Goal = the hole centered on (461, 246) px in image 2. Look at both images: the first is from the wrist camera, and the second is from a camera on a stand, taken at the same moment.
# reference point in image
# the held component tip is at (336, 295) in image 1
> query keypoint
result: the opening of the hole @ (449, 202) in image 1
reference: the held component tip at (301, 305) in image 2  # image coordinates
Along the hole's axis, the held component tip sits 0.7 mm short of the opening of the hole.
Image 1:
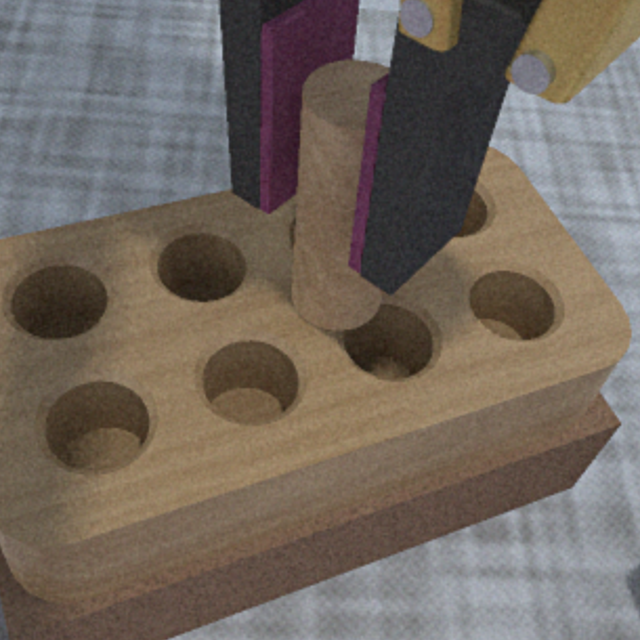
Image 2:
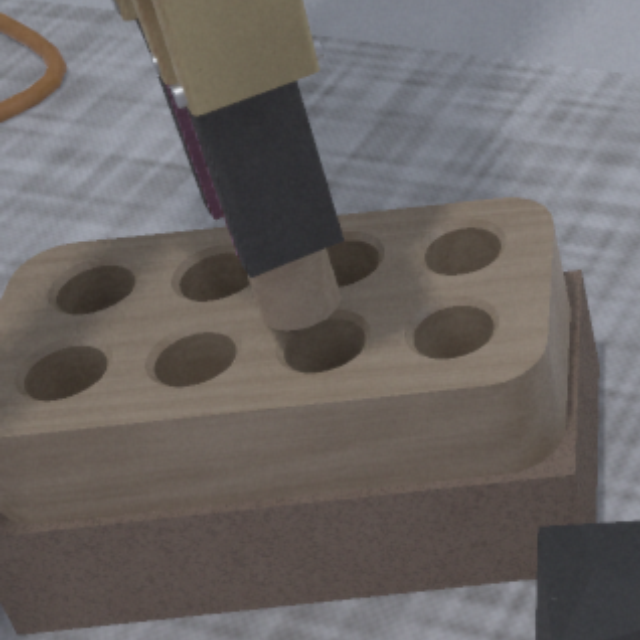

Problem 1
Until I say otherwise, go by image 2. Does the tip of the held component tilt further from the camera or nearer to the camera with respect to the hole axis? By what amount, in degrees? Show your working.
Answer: Tip at (301, 305)
10 mm back along its center line: (289, 269)
If it were straight, that would be at (290, 270)
The difference has a component of 1.8 px further from the camera
At about 2.79 px/mm, that's 1.8 / 2.79 = 0.6 mm
Its top leans asin(0.6 / 10) = 3° that way, so its tip points nearer to the camera
Final answer: 3° nearer
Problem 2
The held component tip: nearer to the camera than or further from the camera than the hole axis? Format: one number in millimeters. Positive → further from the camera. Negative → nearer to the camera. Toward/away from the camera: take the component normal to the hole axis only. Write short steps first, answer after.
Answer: Image 2: tip at (301, 305), hole at (461, 246)
Image 1: tip at (336, 295), hole at (449, 202)
Let g be the gap along the axis, d the offset away from image 2's camera, and s the offset to the right in image 2
s ≈ -36.5 mm
In image 2 it looks -4.6 mm out along the axis: 0.8 g + 0.6 d + 0.03 s = -4.6
In image 1 it looks -14.9 mm across the axis (right is positive): -0.83 d + 0.56 s = -14.9
Solving: g = 0.6 mm, d = -6.7 mm
Final answer: -6.7
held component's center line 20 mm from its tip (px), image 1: (344, 220)
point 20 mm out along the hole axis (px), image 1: (473, 131)
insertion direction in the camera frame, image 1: [-0.11, 0.60, 0.79]
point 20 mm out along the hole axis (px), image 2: (444, 175)
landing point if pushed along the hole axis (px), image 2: (302, 308)
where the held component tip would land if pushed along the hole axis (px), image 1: (335, 297)
